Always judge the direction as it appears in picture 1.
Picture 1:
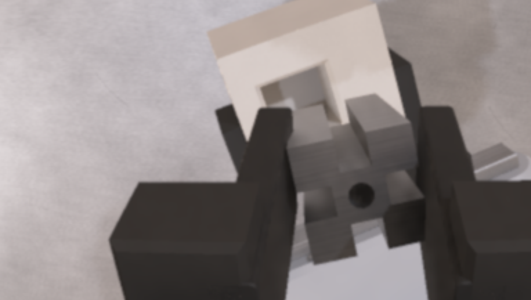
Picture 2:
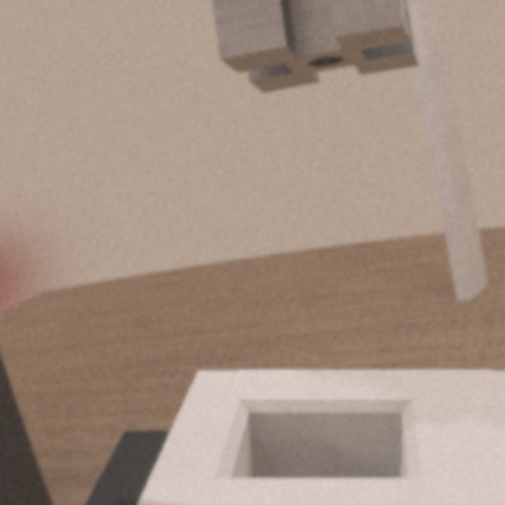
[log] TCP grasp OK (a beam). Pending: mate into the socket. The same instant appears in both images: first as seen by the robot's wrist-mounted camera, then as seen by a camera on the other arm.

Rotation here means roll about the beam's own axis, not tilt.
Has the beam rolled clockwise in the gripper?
no
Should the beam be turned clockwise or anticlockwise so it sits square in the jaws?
clockwise
